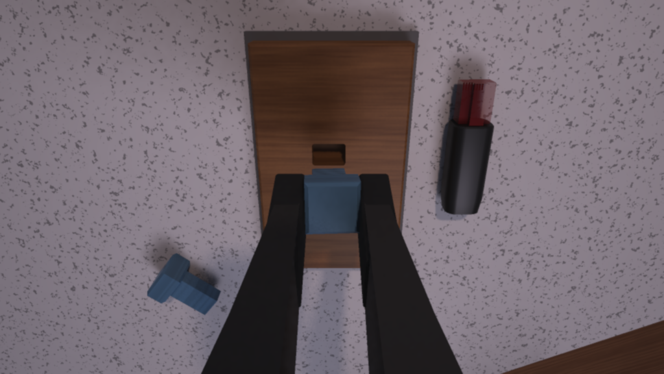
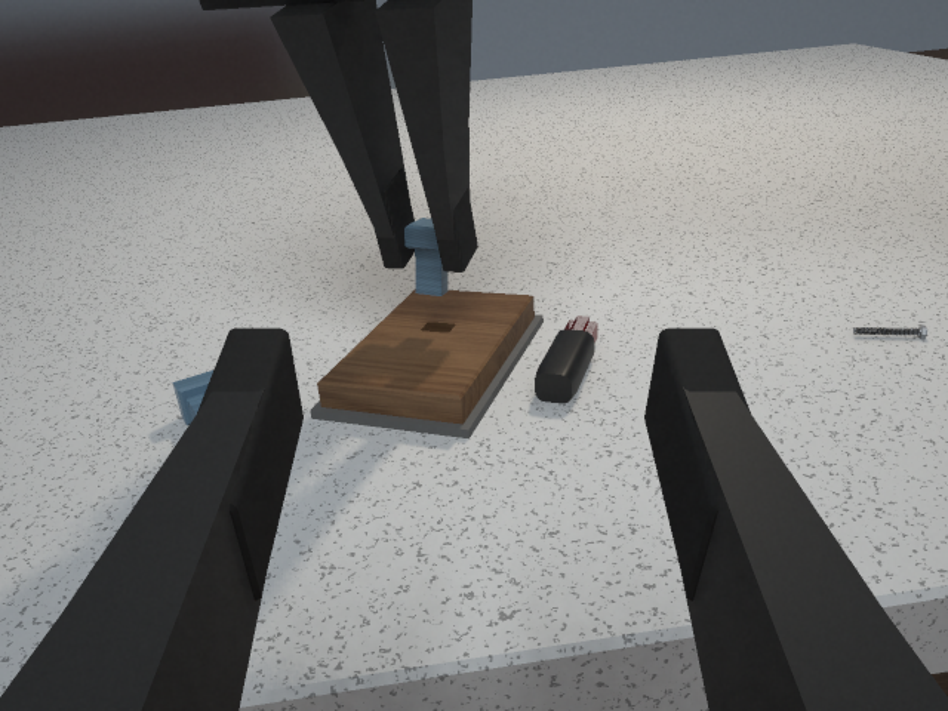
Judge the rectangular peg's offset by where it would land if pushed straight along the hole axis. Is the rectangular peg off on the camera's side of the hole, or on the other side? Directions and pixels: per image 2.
the camera's side

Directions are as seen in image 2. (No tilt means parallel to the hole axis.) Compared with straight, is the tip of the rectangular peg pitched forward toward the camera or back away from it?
The tip is pitched forward toward the camera.

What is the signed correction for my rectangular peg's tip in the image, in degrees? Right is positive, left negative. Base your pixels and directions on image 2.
5°

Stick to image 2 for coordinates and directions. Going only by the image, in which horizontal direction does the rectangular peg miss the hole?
Leftward
